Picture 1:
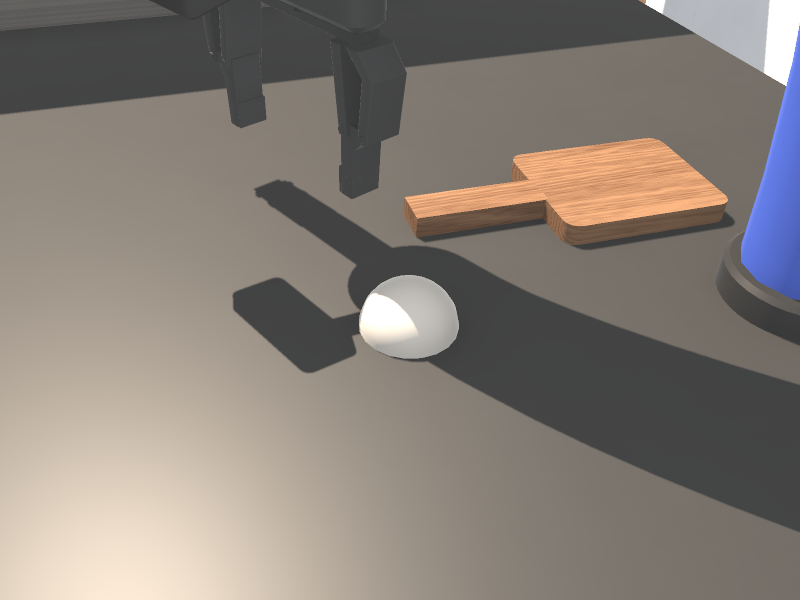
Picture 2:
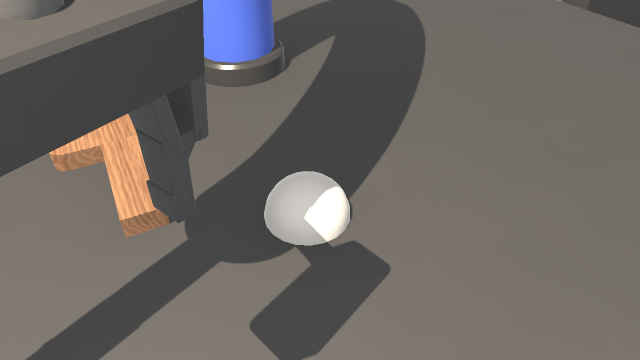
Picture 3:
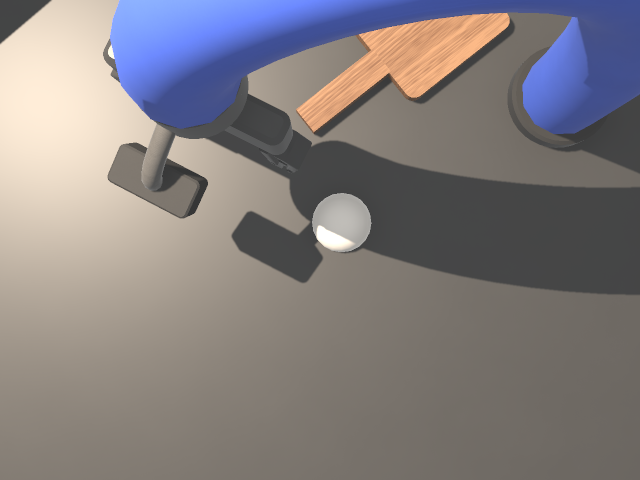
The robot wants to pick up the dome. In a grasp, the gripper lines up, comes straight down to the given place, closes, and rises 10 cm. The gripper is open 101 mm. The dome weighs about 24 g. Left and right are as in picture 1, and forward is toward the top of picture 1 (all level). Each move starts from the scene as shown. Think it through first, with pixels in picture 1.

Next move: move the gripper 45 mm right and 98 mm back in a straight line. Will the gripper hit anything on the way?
Path of the gripper's tip: [300, 153] to [368, 245]
Height above the table: 41 mm to 41 mm
Nothing is in the way.
Answer: No

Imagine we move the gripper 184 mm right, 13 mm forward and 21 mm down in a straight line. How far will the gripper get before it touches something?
Path of the gripper's tip: [300, 153] to [589, 179]
Height above the table: 41 mm to 21 mm
Nothing is in the way.
Answer: All the way
